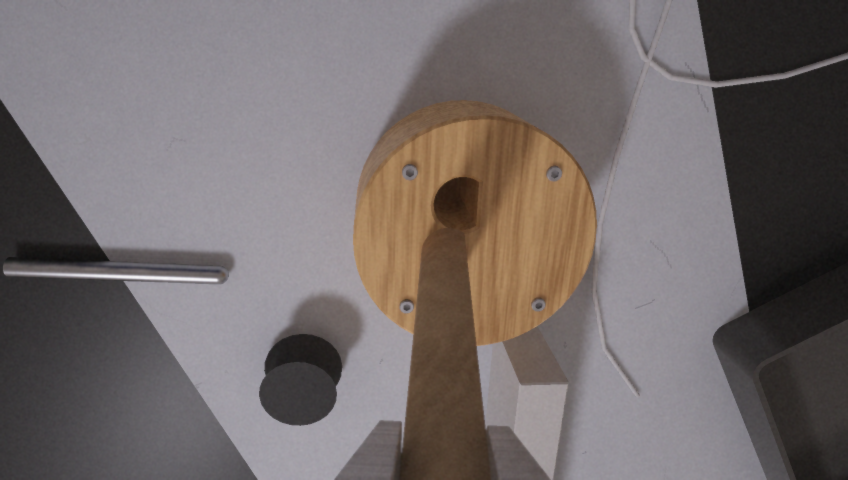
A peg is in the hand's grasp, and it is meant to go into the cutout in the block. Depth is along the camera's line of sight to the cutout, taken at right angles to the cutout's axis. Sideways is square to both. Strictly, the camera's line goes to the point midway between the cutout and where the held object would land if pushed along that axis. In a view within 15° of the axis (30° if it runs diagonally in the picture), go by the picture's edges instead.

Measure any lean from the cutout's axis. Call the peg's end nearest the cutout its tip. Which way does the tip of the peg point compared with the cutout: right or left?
Right
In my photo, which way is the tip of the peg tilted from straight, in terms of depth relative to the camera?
Away from the camera
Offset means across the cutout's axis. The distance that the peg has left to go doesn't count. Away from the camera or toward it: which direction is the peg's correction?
Toward the camera.
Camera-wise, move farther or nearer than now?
Nearer
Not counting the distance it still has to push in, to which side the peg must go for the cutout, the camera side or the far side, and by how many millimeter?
To the camera side, 12 mm.
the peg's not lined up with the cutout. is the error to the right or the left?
to the left
